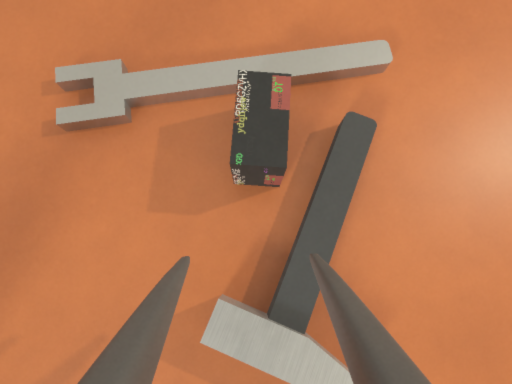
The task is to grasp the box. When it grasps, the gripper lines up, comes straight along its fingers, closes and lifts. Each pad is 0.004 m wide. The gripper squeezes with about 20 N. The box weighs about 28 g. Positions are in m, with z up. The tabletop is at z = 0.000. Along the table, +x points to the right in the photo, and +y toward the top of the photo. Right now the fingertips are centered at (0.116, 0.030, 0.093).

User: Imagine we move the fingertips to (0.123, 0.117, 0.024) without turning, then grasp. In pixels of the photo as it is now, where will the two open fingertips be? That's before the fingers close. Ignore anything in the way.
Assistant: (224, 135) and (295, 134)

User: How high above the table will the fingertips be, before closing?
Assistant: 0.024 m

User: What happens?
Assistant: It's held firmly, and lifts cleanly.
